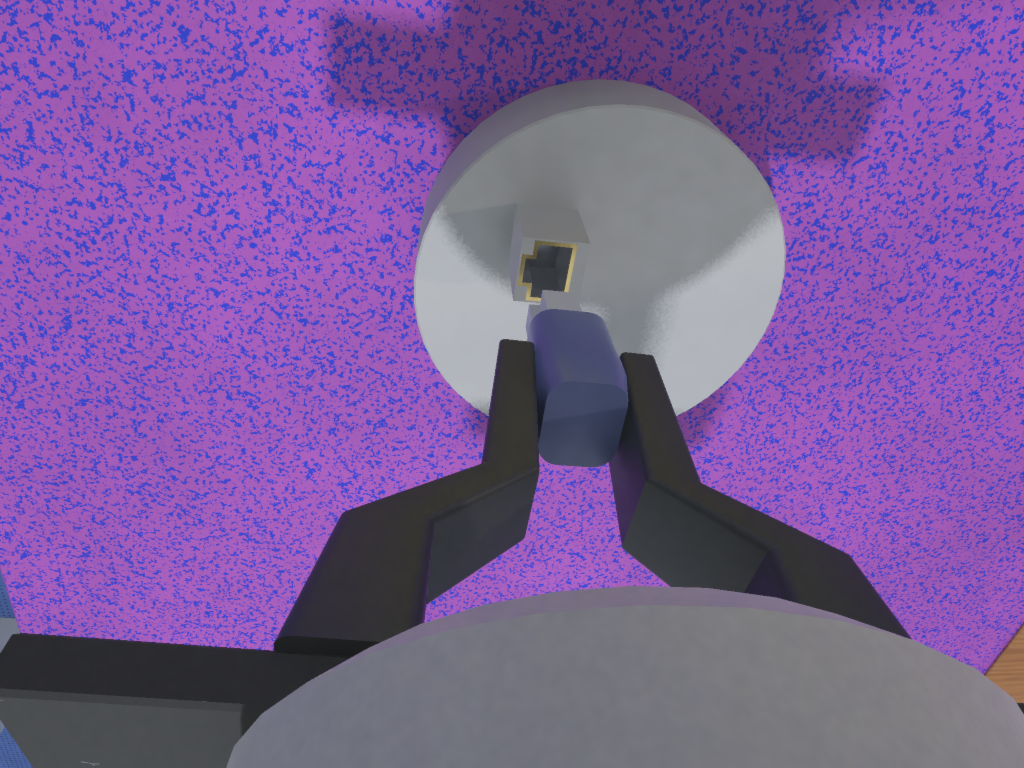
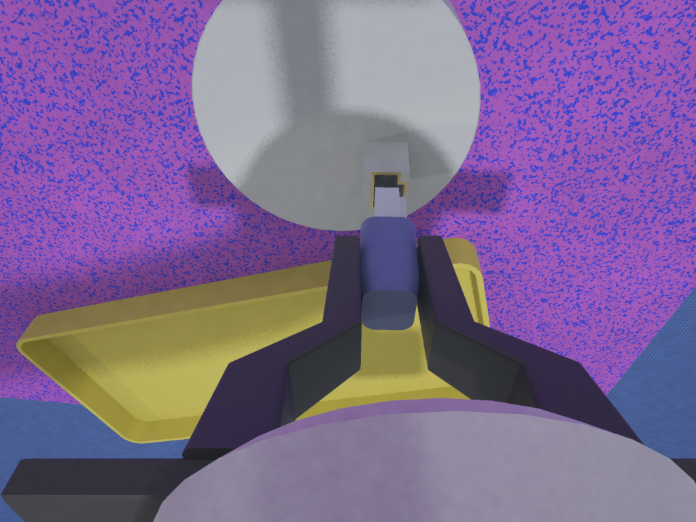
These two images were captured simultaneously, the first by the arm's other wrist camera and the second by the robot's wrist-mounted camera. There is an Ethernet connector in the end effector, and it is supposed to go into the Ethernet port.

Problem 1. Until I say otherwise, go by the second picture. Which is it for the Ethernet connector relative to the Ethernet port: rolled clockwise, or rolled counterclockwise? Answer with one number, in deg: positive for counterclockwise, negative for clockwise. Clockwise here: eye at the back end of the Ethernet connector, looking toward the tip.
0.0
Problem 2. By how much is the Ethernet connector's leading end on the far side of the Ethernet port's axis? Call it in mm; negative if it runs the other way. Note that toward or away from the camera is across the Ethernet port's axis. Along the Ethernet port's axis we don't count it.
-4
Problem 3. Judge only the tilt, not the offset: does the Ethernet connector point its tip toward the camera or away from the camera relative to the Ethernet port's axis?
toward
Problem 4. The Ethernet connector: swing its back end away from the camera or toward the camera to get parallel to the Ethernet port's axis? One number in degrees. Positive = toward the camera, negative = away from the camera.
5.3
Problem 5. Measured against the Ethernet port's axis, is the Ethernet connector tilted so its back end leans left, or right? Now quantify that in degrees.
right, 0.6 degrees
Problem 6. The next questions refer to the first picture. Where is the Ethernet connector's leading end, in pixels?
(554,317)
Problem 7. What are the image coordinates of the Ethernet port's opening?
(550,272)
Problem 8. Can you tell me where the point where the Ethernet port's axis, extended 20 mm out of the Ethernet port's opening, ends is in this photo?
(562,321)
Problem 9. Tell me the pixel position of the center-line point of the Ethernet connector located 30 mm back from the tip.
(574,395)
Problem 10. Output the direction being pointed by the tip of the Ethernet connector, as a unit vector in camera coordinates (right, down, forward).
[-0.06, -0.51, 0.86]
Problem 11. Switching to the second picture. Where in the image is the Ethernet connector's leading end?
(385,202)
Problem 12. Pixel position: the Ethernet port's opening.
(385,191)
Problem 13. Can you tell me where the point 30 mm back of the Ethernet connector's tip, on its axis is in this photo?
(387,282)
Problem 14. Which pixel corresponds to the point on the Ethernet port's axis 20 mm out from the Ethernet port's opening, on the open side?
(385,231)
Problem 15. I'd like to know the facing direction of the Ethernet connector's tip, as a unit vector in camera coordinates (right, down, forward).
[0.04, -0.73, 0.68]
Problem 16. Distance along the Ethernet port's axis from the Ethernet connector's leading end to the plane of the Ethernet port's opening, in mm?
12 mm
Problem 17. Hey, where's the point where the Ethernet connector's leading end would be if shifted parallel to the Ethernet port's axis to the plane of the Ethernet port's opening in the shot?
(385,180)
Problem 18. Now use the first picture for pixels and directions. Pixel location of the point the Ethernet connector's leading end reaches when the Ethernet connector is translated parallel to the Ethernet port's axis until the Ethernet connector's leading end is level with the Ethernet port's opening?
(548,289)
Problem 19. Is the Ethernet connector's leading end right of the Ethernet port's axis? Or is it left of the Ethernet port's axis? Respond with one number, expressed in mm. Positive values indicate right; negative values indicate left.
-1
